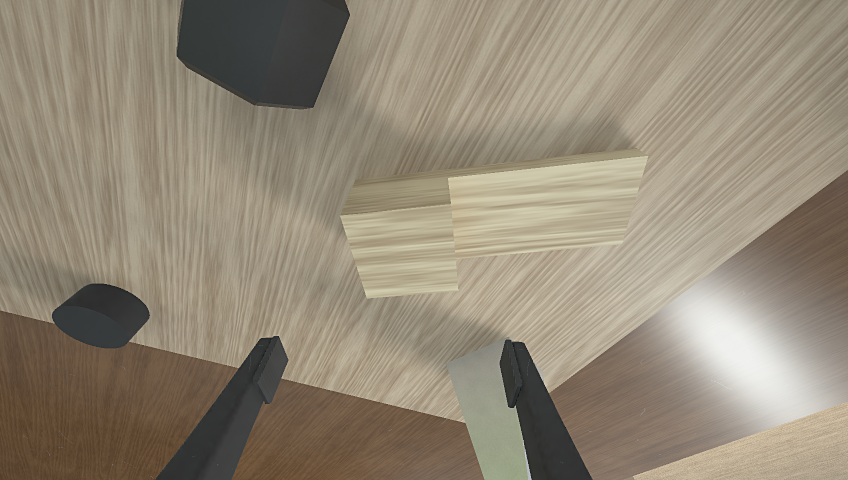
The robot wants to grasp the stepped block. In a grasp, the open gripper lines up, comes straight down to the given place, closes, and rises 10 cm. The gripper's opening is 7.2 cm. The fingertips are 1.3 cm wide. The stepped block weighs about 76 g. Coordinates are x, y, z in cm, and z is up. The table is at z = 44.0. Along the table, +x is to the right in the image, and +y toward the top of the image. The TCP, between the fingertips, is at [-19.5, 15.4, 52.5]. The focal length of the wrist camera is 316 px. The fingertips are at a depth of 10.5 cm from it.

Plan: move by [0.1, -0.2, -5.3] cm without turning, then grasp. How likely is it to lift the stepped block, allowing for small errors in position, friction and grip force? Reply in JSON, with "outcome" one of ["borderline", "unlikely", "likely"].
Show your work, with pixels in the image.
Open fingertips: [328, 253] and [481, 256]
Their height above the table: 3.2 cm
Way in: clear.
The fingers overlap it by 0.4 cm from their tips.
Width at the pads: 4.8 cm
Once gripped, the pads press on it about 5° from head-on.
Weight: about 76 g
Center of mass: [454, 225], 2.4 cm horizontally from the middle of where it's gripped
The pads can hold that.
Answer: {"outcome": "likely"}
